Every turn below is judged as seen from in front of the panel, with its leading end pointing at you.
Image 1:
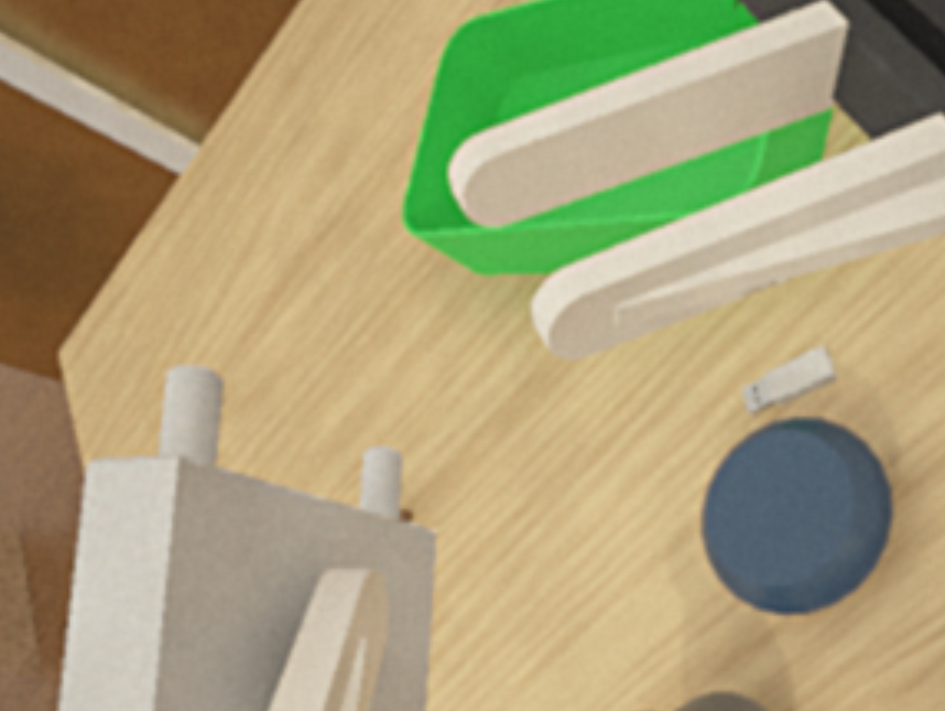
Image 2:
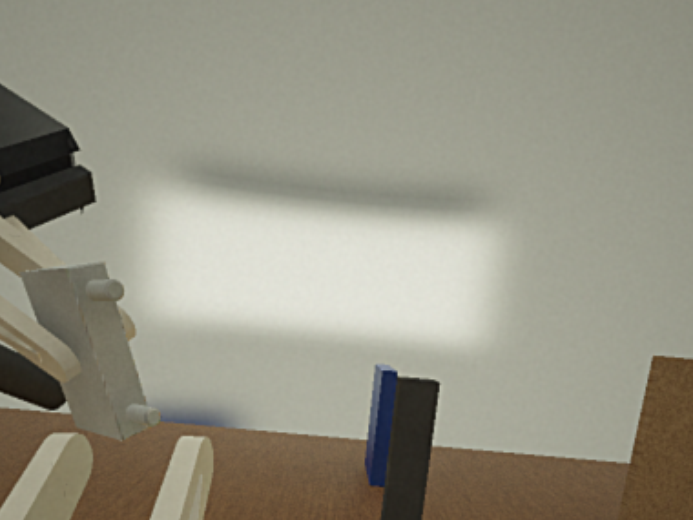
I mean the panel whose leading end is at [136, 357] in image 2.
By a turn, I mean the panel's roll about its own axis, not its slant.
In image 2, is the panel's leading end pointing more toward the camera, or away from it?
Toward

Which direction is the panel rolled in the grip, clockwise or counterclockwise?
Clockwise
